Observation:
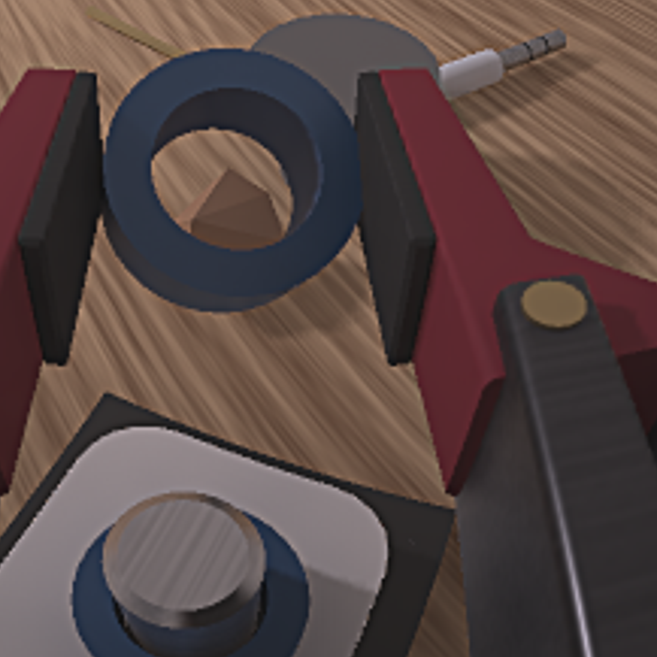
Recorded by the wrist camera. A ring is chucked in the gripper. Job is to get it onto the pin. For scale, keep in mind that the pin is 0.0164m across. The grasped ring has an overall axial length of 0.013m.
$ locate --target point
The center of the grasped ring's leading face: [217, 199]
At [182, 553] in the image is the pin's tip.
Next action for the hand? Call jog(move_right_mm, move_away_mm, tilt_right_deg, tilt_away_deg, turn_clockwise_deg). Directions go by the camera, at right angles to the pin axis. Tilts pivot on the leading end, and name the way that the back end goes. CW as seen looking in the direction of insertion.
jog(-5.7, -39.7, -9, 28, 0)
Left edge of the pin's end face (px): [117, 554]
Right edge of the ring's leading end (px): [330, 196]
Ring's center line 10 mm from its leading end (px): [233, 174]
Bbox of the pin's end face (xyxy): [117, 500, 248, 610]
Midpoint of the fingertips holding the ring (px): [227, 132]
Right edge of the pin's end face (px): [248, 551]
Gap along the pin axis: 13.6 mm
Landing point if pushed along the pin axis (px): [218, 267]
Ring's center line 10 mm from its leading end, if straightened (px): [216, 138]
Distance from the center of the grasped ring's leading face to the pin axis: 40.1 mm
